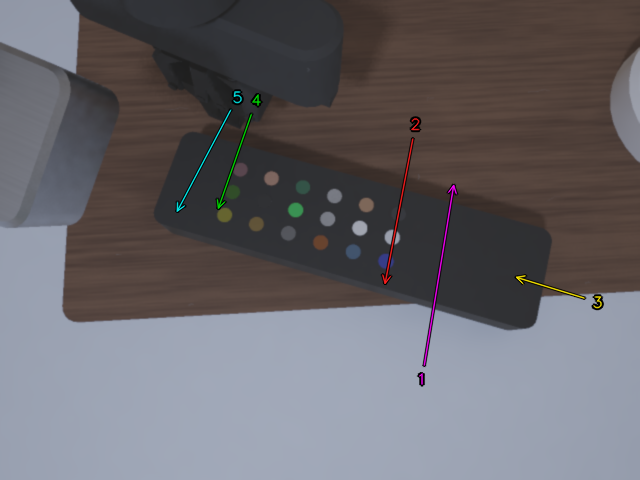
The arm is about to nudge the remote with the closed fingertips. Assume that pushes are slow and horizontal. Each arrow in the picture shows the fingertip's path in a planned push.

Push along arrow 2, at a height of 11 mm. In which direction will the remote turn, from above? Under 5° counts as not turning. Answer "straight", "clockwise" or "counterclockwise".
clockwise

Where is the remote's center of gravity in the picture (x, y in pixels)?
(350, 230)
